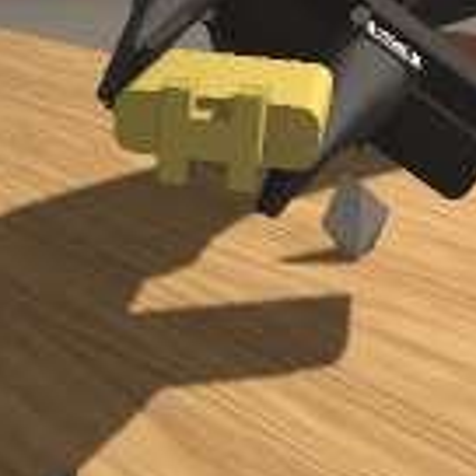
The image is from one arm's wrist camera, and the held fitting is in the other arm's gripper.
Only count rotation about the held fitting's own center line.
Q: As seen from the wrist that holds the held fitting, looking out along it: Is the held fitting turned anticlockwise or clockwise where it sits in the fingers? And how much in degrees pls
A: 30.0° clockwise
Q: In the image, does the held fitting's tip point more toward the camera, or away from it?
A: Toward
